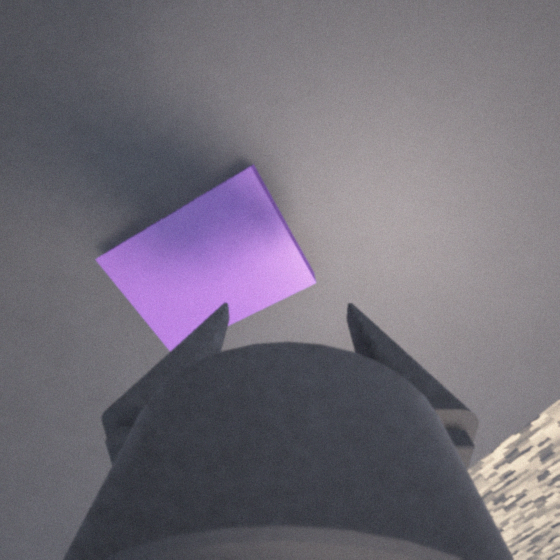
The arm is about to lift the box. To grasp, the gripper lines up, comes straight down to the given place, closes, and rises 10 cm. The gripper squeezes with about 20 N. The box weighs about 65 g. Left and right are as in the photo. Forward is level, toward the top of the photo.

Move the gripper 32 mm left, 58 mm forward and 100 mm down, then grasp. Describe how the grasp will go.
It slips out as the fingers close.

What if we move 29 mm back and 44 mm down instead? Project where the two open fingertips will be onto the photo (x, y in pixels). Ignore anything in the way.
[242, 317] and [332, 317]

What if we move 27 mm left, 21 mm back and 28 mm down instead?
[193, 318] and [291, 318]

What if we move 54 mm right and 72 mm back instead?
[330, 422] and [432, 423]

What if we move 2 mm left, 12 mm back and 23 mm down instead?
[233, 310] and [335, 310]

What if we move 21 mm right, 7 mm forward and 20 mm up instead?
[269, 318] and [405, 319]

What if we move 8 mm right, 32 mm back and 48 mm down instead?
[255, 318] and [343, 318]

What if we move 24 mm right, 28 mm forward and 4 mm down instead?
[277, 255] and [401, 255]

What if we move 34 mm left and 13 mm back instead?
[165, 333] and [278, 333]
